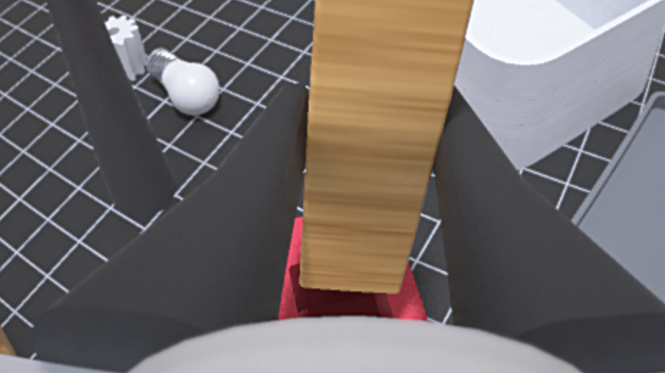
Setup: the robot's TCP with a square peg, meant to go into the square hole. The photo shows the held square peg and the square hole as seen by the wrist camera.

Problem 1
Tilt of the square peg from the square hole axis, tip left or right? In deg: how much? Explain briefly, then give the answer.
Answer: Tip at (351, 249)
50 mm back along its center line: (372, 106)
If it were straight, that would be at (340, 111)
The difference has a component of 32.2 px right
At about 5.2 px/mm, that's 32.2 / 5.2 = 6.2 mm
Its tail end leans asin(6.2 / 50) = 7° that way, so its tip points left
Final answer: left, 7°
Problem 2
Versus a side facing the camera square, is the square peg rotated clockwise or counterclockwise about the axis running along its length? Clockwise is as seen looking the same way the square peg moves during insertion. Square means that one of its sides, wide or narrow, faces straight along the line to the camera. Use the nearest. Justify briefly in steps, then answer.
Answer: Across its tip, its midline runs from (302, 245) to (399, 252)
Square to the camera, that would run from (303, 241) to (399, 256)
So it's rolled about 5° counterclockwise
Final answer: counterclockwise
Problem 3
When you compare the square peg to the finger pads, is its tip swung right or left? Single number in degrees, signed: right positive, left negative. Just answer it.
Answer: -6
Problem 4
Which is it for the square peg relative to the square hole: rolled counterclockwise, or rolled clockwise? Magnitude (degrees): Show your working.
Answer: Across its tip, its midline runs from (302, 245) to (399, 252)
Matched to the square hole, that would run from (303, 255) to (397, 242)
So it's rolled about 14° clockwise
Final answer: clockwise, 14°
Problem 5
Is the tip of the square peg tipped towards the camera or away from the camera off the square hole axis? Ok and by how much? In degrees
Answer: towards, 1°
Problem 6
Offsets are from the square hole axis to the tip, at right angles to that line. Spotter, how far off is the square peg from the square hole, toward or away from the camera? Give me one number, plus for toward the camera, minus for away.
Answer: +1.0 mm
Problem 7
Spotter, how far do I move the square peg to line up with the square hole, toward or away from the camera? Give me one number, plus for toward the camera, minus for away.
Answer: -1.0 mm
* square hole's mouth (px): (339, 294)
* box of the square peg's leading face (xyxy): [299, 207, 400, 293]
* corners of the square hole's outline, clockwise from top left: (287, 265), (372, 248), (395, 322), (304, 342)
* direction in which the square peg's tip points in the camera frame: [-0.10, 0.78, 0.62]
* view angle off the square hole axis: 28°
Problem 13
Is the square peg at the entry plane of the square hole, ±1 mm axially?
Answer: no
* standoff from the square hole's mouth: 24.8 mm
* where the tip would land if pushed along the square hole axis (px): (354, 295)
